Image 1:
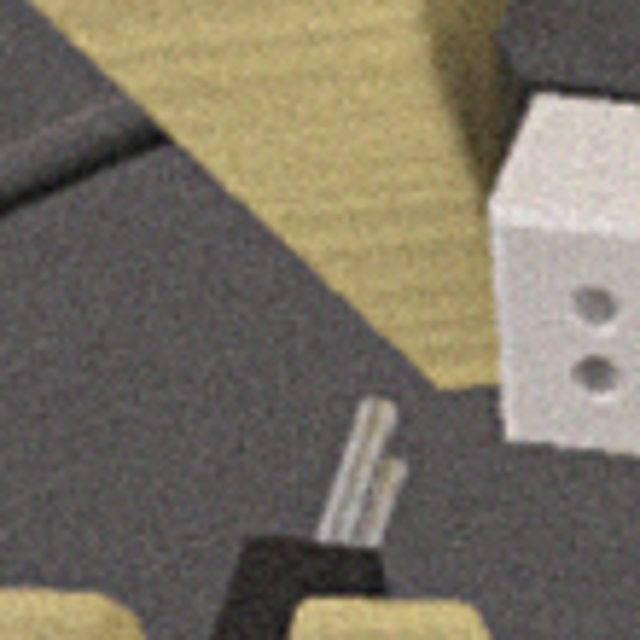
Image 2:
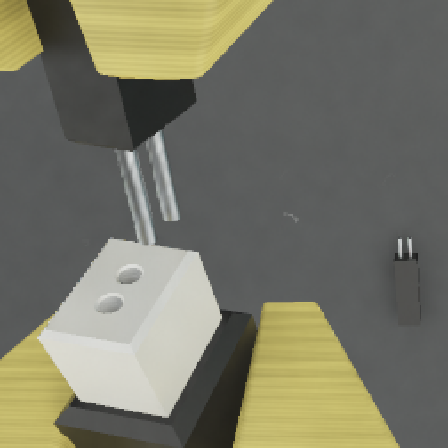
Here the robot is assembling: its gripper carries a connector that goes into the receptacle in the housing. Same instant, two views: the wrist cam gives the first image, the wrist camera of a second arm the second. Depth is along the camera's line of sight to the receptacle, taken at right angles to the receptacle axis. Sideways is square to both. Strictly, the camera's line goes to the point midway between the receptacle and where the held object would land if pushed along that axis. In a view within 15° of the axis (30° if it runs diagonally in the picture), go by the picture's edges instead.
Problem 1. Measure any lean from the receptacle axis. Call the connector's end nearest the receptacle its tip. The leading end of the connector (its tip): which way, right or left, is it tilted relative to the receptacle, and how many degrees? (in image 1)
Left, 4°
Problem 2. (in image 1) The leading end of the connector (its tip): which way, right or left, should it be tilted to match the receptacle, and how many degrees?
Right, 4°
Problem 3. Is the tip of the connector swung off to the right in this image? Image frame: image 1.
No.
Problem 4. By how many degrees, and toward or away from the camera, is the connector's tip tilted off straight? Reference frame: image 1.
11 degrees, toward the camera.
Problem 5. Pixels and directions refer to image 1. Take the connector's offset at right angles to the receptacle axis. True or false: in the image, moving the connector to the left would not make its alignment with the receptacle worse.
False
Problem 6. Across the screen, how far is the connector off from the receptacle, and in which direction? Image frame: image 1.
4.7 mm to the left
